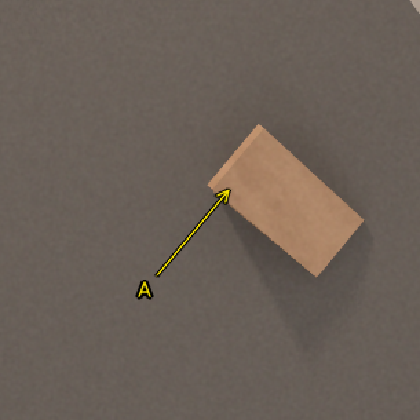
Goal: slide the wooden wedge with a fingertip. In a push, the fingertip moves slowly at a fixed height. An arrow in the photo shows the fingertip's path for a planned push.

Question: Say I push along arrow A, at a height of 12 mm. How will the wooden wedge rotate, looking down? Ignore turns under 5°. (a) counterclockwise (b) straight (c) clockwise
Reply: c
